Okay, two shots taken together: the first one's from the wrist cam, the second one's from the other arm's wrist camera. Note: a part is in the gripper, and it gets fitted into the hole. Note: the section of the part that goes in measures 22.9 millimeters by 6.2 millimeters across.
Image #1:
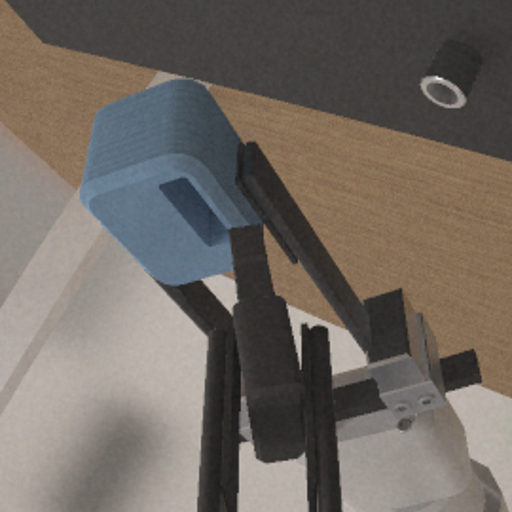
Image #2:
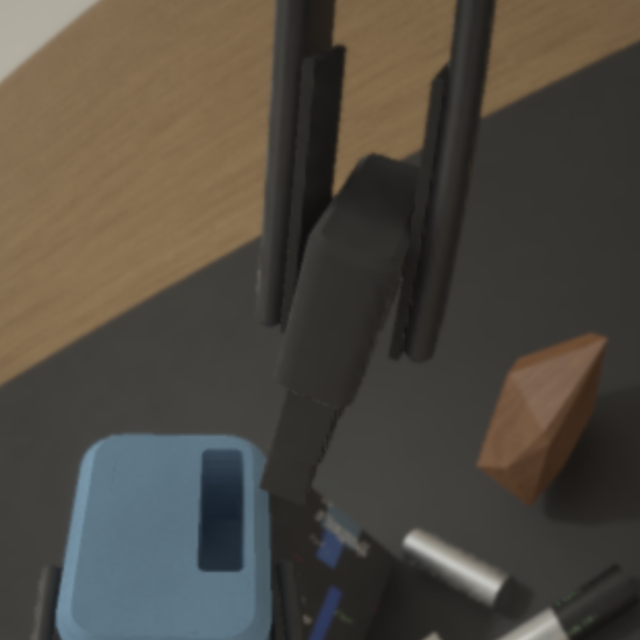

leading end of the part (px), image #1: [248, 261]
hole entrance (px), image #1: [197, 213]
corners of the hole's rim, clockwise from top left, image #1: [156, 185], [185, 175], [235, 239], [208, 247]
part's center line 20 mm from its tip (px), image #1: [263, 344]
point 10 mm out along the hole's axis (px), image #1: [196, 251]
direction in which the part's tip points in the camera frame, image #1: [-0.17, -0.66, 0.73]
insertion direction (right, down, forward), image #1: [-0.05, -0.73, 0.68]
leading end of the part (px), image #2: [304, 445]
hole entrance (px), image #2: [221, 506]
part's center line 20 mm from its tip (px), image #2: [341, 330]
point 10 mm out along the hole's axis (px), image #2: [222, 463]
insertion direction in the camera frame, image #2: [0.03, 0.70, 0.71]
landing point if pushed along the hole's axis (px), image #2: [295, 514]
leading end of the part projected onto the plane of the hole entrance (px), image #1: [247, 202]
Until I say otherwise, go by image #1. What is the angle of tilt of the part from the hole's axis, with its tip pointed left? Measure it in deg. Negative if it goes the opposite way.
6.7
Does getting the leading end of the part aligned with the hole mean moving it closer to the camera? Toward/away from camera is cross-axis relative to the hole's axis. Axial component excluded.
no
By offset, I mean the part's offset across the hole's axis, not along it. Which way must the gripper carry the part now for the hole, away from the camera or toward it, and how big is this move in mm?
Away from the camera, 3.9 mm.
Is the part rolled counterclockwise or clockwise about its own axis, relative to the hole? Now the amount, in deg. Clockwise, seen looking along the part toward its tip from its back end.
21.2° clockwise
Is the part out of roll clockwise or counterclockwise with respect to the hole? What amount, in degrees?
21.2° clockwise
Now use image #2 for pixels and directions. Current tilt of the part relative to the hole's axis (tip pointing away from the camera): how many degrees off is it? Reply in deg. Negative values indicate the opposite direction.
-2.6
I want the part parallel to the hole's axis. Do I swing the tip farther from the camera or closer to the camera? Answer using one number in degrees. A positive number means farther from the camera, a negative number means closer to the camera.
2.6
